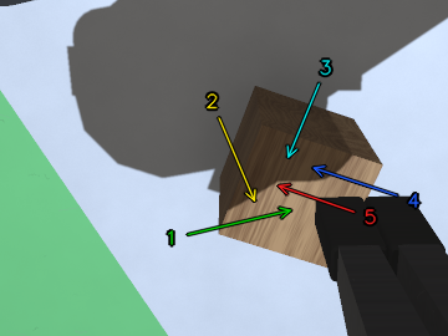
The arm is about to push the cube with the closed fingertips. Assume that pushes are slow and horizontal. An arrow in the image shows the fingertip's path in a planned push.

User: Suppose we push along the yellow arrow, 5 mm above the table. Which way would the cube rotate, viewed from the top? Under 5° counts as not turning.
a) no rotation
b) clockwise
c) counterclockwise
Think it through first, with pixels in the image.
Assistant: The push goes from (219, 117) to (254, 200).
In the image, it goes mostly down.
The center of mass is at (291, 171). Projected to the push's height, it's at (286, 152).
The push's line passes left of the center of mass.
Pushing down, left of the center of mass, turns it counterclockwise.
Answer: c
